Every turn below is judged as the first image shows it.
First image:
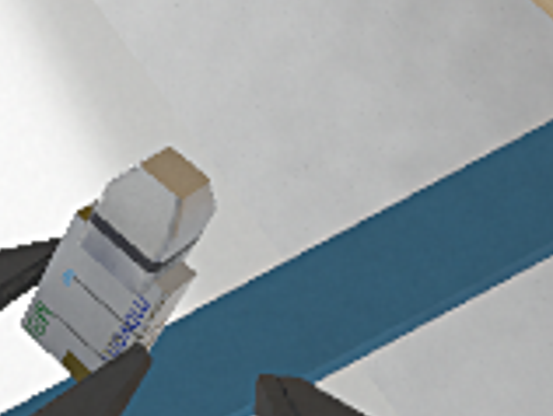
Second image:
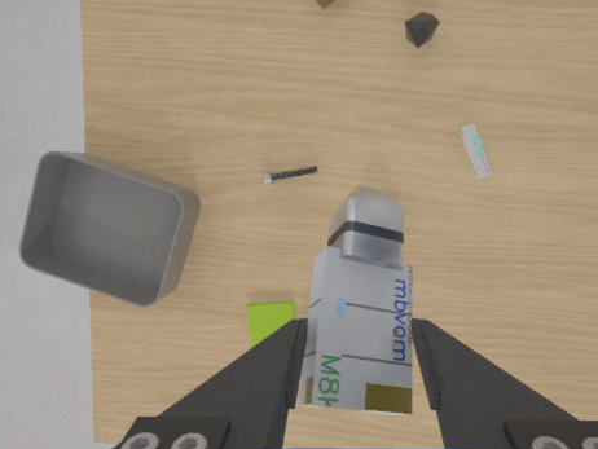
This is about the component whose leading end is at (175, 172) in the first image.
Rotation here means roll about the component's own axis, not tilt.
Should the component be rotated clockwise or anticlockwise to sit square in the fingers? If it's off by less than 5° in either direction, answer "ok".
clockwise
